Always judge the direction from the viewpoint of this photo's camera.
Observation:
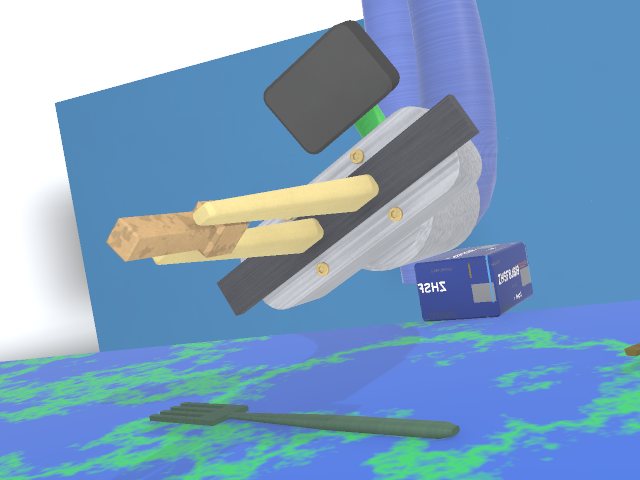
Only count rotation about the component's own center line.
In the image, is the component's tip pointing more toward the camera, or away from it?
toward

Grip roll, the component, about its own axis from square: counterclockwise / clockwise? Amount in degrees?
counterclockwise, 17°

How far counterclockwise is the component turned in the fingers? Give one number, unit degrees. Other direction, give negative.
17
